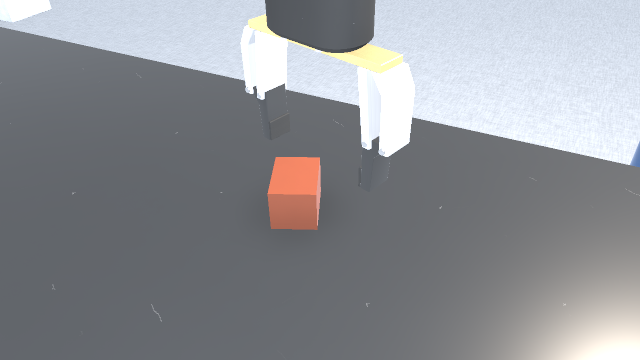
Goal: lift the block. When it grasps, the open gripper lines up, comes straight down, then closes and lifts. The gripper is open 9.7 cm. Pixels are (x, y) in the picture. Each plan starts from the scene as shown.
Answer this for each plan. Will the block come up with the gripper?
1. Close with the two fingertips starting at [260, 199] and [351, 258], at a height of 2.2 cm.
No
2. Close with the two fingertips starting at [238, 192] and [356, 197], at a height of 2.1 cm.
Yes
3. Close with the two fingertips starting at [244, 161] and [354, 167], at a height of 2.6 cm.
Yes
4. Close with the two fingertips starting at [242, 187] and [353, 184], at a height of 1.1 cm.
Yes
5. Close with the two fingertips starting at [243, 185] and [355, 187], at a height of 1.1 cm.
Yes
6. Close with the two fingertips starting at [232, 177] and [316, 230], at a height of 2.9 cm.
No
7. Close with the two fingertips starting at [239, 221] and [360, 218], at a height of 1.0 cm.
Yes
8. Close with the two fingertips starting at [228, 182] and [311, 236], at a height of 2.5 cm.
No
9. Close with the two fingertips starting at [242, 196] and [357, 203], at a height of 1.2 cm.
Yes
